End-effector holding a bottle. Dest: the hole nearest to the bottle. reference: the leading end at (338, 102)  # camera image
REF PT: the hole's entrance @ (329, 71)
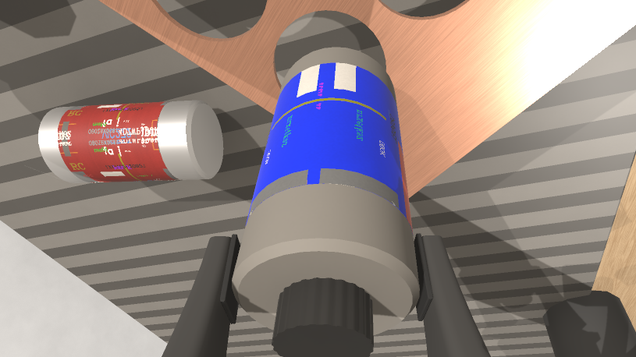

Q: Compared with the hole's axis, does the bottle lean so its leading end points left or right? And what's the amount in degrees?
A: left, 2 degrees
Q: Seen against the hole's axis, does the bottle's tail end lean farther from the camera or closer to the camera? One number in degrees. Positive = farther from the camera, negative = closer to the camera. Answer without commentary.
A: 0
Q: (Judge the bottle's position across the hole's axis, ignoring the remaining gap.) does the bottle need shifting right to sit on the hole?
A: no
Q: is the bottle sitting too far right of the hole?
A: yes
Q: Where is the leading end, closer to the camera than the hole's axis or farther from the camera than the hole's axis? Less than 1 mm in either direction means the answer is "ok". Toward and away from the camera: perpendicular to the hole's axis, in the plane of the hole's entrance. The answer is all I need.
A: farther
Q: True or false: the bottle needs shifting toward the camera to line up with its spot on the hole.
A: True
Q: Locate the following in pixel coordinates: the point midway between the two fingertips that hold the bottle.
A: (327, 247)
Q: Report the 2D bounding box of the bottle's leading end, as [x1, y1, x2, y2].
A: [285, 50, 390, 145]
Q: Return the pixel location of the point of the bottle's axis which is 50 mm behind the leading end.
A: (333, 181)
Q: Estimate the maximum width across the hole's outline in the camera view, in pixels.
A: 115 px
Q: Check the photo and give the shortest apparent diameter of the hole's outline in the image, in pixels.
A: 107 px
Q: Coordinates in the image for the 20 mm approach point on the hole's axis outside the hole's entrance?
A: (325, 94)
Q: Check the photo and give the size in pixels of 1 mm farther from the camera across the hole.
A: 2.1
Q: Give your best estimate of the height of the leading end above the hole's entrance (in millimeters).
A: 17.5 mm
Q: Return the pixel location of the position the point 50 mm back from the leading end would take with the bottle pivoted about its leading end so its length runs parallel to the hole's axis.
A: (327, 179)
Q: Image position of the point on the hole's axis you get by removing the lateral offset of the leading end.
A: (326, 90)
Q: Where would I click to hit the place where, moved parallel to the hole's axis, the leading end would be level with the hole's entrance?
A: (340, 82)
